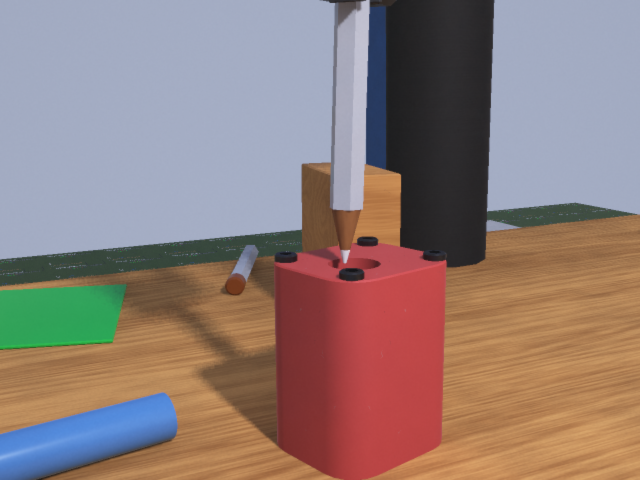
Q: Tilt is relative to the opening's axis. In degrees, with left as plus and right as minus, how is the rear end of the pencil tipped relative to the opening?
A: -2°
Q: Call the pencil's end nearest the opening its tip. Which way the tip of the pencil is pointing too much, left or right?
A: It points too much to the left.
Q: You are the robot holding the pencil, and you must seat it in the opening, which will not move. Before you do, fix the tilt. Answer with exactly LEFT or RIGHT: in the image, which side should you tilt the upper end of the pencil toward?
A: LEFT
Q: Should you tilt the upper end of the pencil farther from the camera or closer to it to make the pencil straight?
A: closer
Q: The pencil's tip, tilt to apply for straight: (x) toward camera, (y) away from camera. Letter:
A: y
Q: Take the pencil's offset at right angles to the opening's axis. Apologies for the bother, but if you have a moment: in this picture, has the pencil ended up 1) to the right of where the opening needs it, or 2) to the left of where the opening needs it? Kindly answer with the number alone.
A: 2
